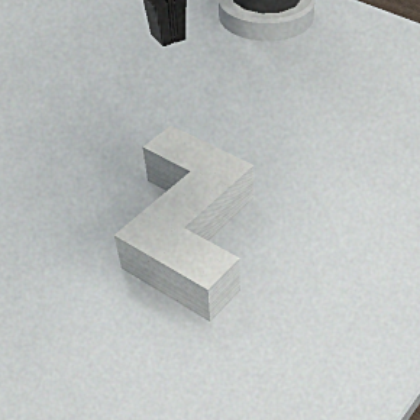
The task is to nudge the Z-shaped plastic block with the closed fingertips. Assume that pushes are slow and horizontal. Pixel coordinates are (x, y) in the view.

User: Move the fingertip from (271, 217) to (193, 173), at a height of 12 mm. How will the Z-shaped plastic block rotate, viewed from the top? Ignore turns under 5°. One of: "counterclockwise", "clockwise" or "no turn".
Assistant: counterclockwise
